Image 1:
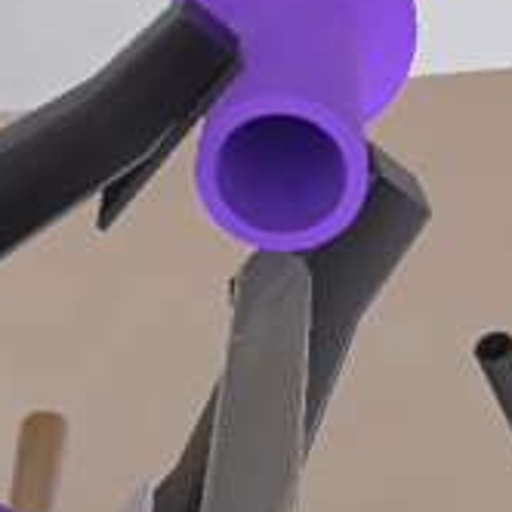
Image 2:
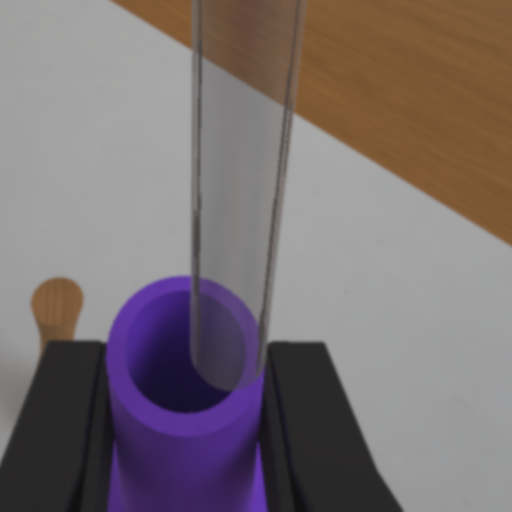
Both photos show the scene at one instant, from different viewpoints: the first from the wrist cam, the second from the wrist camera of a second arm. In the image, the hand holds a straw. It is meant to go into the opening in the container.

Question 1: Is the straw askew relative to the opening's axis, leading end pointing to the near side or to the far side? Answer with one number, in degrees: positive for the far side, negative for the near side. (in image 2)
2

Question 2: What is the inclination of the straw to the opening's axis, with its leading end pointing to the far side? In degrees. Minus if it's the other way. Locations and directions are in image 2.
2

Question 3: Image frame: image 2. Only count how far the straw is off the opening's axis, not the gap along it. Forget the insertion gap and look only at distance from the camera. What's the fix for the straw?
Move it away from the camera.

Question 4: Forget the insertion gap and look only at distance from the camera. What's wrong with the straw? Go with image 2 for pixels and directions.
Too close to the camera.

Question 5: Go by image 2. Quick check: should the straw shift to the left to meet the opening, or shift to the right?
It should shift to the left.

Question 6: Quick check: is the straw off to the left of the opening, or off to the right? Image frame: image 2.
It's off to the right.
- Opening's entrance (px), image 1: (280, 174)
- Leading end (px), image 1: (274, 280)
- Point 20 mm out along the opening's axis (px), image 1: (272, 276)
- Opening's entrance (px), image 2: (185, 346)
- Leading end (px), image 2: (227, 349)
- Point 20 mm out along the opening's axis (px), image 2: (183, 231)
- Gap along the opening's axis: 9.2 mm
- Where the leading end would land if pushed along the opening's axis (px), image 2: (225, 399)
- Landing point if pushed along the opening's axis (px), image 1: (277, 233)
